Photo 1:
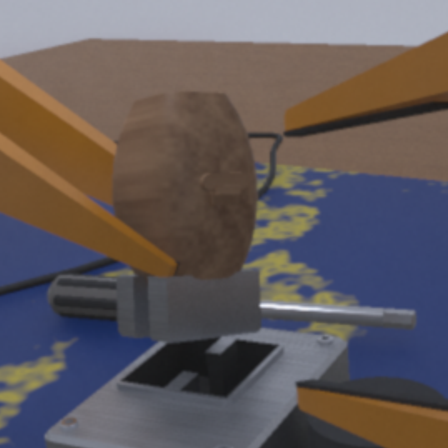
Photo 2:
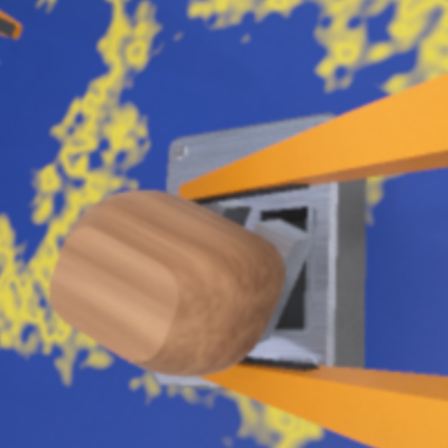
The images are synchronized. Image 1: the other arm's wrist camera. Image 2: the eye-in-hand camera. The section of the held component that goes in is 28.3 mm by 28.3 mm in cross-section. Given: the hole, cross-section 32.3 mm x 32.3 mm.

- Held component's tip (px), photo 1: (189, 334)
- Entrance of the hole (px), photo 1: (202, 362)
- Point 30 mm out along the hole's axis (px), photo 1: (190, 258)
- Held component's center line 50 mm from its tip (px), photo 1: (181, 149)
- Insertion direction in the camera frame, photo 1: [0.07, 0.96, 0.28]
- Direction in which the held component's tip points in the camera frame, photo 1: [0.04, 1.00, -0.03]
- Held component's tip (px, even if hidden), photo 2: (245, 263)
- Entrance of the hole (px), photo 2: (250, 270)
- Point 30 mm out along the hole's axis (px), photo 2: (188, 244)
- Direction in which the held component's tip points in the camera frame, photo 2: [0.46, -0.05, 0.89]
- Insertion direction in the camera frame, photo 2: [0.55, 0.24, 0.80]
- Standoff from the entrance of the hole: 8.0 mm
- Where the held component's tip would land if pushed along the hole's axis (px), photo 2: (260, 269)
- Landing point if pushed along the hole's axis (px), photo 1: (192, 361)
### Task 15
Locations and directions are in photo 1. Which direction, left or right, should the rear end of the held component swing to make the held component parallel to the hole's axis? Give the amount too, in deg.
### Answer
Left, 3.8 degrees
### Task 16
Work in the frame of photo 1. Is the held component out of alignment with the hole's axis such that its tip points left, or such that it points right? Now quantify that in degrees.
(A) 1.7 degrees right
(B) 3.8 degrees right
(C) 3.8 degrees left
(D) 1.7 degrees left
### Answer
C
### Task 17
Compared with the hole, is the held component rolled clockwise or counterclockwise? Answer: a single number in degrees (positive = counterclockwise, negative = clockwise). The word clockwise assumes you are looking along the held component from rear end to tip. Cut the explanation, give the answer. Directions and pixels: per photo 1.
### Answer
-28.8
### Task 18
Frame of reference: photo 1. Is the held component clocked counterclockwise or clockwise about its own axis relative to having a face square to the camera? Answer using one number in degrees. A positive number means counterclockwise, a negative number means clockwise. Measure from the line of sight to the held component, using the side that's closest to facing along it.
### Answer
30.0
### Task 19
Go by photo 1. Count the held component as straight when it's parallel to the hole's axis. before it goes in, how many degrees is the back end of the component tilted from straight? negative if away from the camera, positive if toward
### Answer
-17.7°
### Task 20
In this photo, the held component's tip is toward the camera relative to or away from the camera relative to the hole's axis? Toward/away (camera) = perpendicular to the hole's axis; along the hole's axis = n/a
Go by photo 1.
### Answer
Away
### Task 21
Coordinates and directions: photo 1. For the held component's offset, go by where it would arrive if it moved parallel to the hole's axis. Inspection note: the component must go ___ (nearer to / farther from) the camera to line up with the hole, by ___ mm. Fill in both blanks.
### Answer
Nearer to, 1.5 mm
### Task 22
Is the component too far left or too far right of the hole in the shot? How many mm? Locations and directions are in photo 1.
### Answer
Left, 2.6 mm
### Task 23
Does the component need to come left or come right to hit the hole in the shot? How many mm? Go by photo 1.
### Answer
Right, 2.6 mm
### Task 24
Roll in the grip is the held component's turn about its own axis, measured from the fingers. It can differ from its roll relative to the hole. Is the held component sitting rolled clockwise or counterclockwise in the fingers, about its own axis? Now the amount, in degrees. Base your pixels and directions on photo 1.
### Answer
Clockwise, 28.5 degrees
